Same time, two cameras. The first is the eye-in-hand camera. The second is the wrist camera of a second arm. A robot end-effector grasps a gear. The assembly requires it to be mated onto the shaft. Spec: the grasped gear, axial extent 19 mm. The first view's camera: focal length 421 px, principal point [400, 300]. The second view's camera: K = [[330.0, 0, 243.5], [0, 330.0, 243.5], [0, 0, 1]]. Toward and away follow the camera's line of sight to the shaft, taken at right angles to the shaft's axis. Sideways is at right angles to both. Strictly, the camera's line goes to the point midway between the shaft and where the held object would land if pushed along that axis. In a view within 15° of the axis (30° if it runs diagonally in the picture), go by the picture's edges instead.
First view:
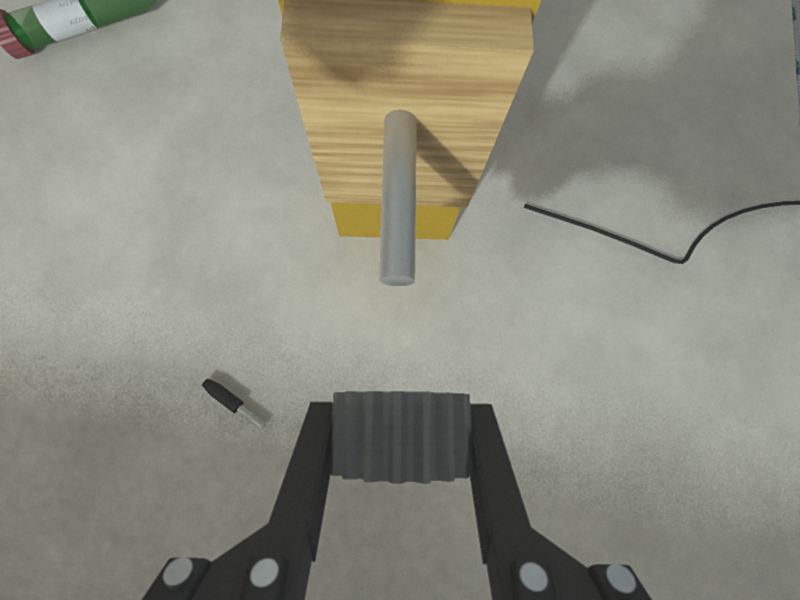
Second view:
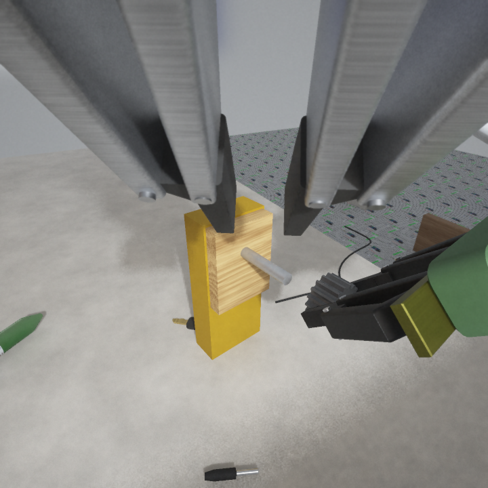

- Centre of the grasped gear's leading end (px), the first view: [401, 393]
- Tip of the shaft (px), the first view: [397, 281]
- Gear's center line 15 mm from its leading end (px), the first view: [400, 454]
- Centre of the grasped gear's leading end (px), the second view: [321, 294]
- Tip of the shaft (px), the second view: [287, 279]
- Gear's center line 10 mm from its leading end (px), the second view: [332, 300]
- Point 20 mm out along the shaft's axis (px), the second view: [306, 291]
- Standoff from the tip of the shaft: 32 mm
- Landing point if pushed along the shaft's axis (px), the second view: [289, 274]
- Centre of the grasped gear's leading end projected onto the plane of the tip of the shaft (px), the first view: [403, 276]

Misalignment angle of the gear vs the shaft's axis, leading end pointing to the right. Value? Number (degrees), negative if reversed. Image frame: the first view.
0

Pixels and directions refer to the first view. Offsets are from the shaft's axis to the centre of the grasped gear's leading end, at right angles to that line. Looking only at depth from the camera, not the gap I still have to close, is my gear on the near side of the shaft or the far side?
It's on the near side.

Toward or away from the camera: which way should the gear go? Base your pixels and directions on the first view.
Away from the camera
